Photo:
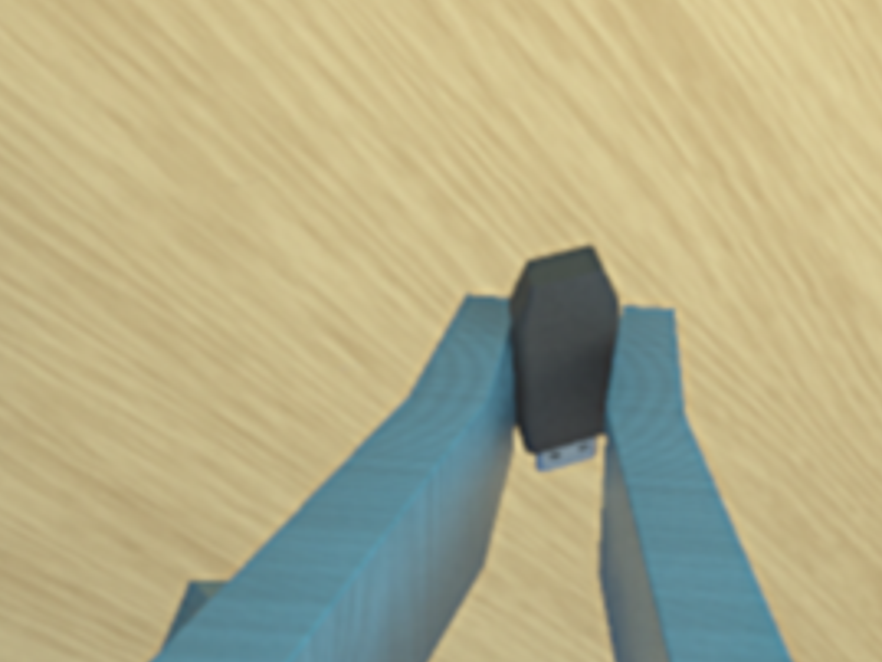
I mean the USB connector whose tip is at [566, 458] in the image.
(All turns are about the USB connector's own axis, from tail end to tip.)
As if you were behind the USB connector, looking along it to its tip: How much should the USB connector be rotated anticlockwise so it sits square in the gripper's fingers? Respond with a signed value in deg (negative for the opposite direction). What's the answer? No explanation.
-24.1
